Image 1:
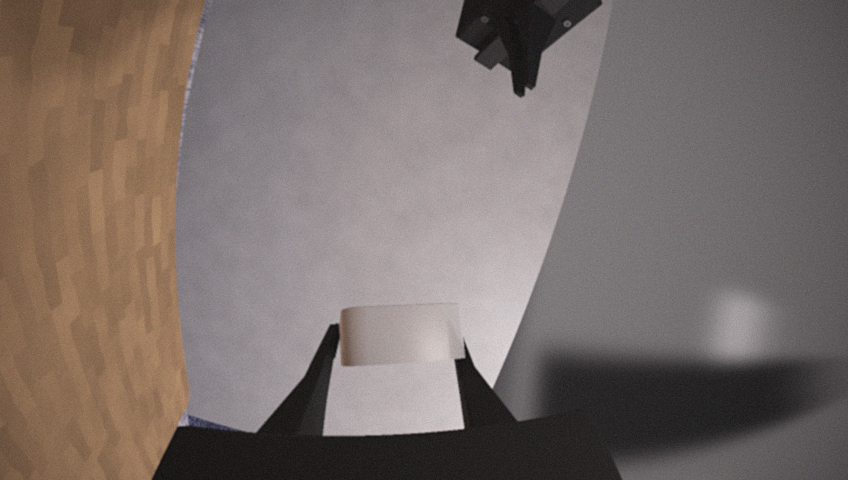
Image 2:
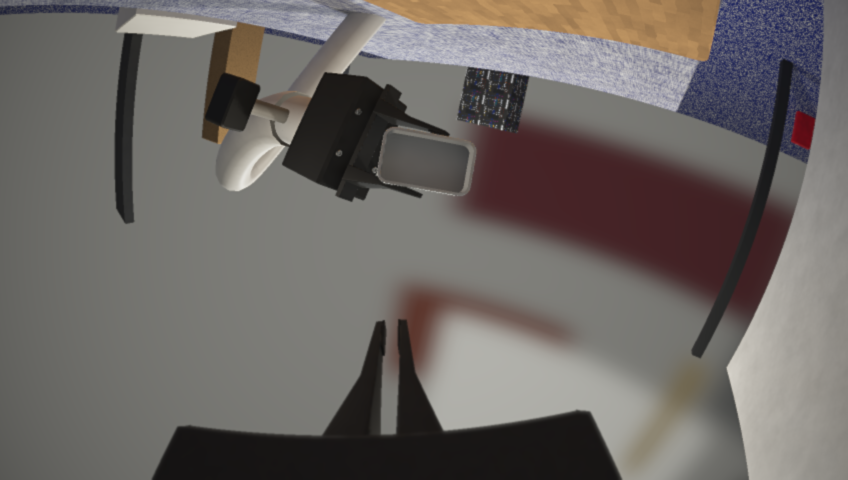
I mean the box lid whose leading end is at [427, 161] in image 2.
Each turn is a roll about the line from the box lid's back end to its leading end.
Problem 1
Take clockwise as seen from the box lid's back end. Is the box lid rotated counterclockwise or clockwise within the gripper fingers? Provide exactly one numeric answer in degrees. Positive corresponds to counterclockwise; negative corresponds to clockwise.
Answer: -14
